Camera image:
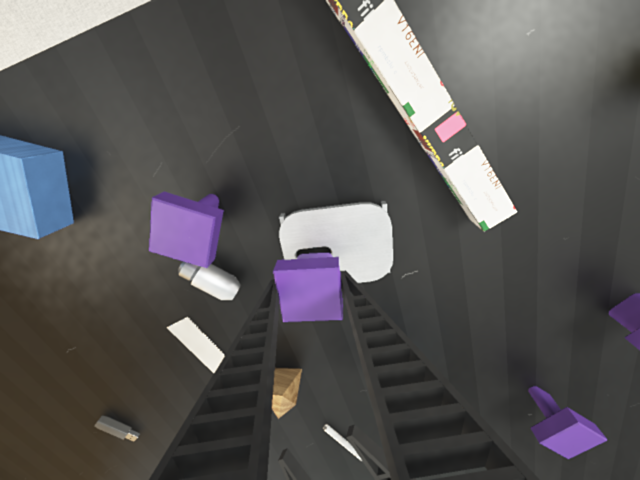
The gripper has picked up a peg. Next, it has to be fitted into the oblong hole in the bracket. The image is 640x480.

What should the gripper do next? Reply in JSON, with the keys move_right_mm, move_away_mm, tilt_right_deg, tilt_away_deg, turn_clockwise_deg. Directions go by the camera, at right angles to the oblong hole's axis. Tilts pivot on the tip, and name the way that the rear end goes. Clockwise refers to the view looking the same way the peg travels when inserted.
{"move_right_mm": -1.8, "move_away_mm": -0.3, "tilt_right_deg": 0, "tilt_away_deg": 0, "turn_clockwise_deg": -3}
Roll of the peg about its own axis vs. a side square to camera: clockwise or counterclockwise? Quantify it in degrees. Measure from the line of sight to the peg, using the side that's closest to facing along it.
13 degrees counterclockwise
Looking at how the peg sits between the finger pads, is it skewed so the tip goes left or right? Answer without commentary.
Right
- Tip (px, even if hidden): (315, 258)
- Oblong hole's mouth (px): (313, 254)
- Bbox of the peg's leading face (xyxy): [298, 253, 331, 263]
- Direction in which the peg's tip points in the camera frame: [0.05, -0.43, 0.90]
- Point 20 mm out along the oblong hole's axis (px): (311, 268)
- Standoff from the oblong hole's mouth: 5.2 mm
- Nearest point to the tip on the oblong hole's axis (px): (312, 257)
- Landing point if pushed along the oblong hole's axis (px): (315, 255)
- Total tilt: 0 degrees
